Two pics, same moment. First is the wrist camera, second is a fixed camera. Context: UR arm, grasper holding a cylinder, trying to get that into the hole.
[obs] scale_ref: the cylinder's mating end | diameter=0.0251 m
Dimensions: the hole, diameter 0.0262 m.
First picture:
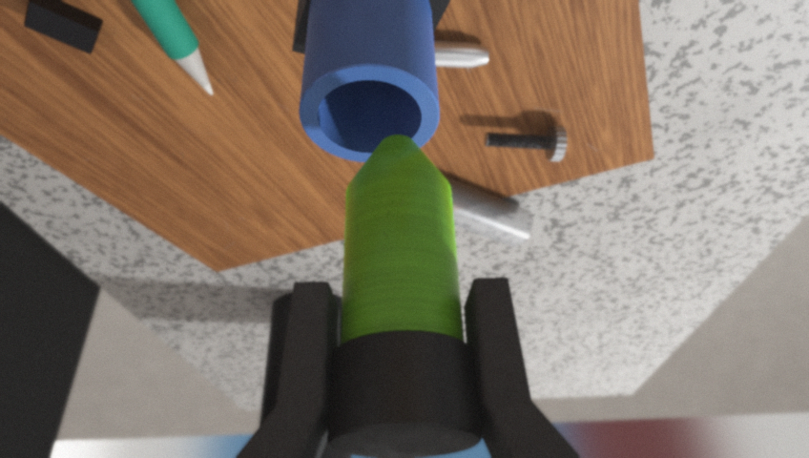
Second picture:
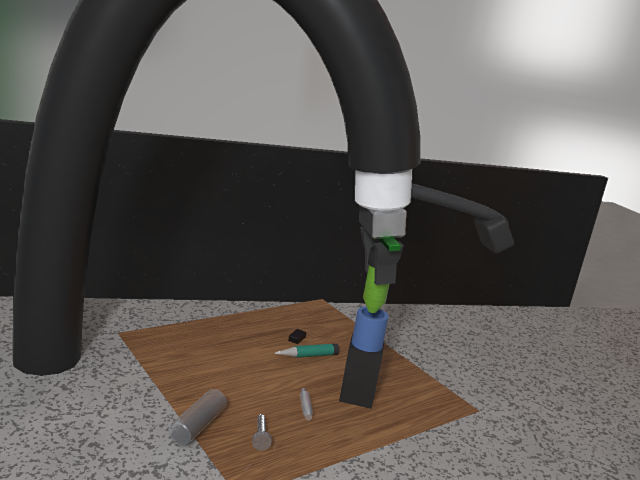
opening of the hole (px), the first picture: (369, 119)
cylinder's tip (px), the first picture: (397, 146)
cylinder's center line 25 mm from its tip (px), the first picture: (399, 230)
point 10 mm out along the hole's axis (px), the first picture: (369, 149)
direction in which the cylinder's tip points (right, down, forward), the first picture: [-0.02, -0.84, 0.54]
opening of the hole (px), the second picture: (373, 313)
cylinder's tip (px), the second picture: (372, 311)
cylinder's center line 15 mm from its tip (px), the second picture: (374, 298)
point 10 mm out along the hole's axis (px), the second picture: (374, 305)
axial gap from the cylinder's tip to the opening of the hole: 6 mm
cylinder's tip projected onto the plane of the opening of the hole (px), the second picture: (371, 315)
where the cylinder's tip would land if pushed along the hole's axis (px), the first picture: (397, 130)
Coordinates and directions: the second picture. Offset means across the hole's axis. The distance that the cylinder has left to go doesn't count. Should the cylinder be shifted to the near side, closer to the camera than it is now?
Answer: No
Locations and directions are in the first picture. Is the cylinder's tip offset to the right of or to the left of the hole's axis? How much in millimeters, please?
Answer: 7 mm right
